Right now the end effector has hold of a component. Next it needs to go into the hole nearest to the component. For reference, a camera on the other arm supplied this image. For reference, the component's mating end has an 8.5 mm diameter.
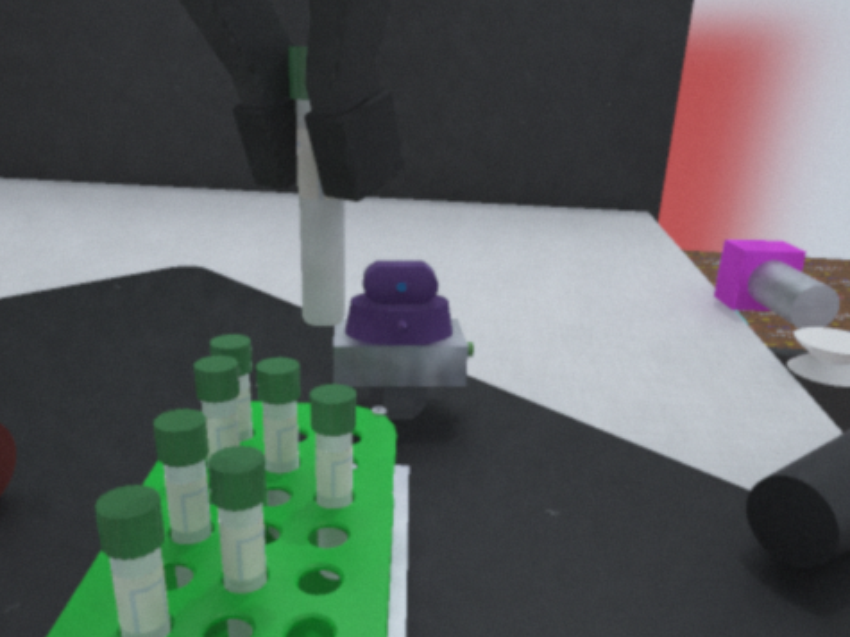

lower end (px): [324, 319]
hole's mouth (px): [327, 534]
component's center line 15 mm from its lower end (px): [322, 245]
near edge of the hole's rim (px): [327, 546]
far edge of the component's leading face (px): [324, 313]
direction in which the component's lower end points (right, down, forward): [-0.03, 0.92, 0.39]
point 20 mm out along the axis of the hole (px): [326, 456]
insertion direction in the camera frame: [-0.03, 0.92, 0.39]
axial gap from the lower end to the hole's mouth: 51 mm
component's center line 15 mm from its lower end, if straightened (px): [322, 245]
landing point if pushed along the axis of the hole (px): [327, 533]
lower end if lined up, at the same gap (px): [323, 319]

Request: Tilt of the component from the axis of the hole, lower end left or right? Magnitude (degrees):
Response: 0 degrees
